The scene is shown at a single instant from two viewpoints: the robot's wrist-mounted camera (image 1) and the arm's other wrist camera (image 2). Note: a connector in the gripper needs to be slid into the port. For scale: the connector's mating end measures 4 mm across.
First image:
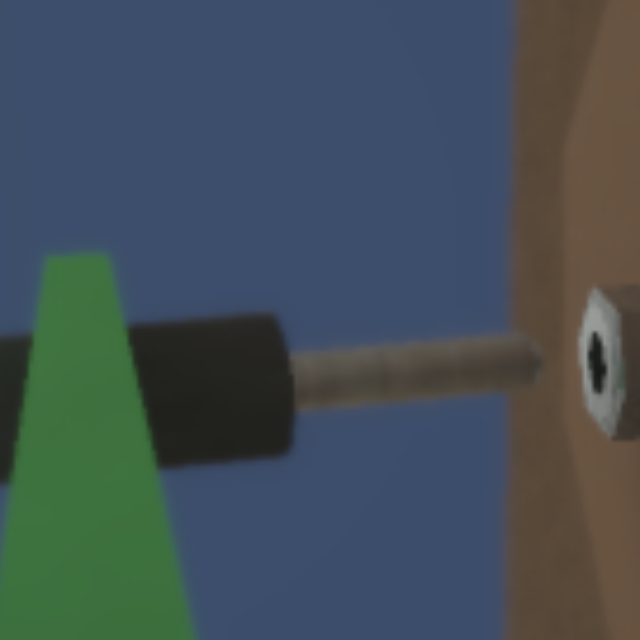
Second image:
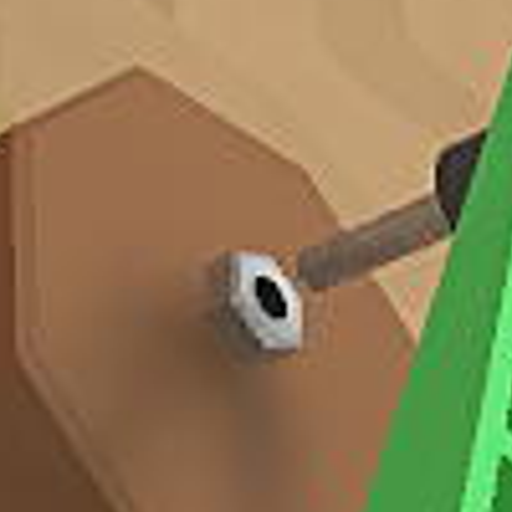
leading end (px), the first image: (534, 360)
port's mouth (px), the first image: (597, 363)
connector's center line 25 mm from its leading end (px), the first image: (174, 394)
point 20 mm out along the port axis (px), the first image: (302, 375)
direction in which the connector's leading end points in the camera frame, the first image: [0.99, -0.08, 0.11]
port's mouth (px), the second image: (270, 298)
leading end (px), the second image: (307, 272)
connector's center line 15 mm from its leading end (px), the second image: (444, 214)
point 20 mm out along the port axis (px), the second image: (452, 195)
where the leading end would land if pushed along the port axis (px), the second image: (271, 293)
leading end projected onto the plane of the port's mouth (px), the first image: (594, 358)
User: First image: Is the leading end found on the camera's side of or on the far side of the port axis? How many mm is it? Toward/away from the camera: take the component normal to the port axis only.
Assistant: far side, 0.6 mm
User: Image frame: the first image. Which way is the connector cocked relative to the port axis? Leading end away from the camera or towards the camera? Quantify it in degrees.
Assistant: away, 7°
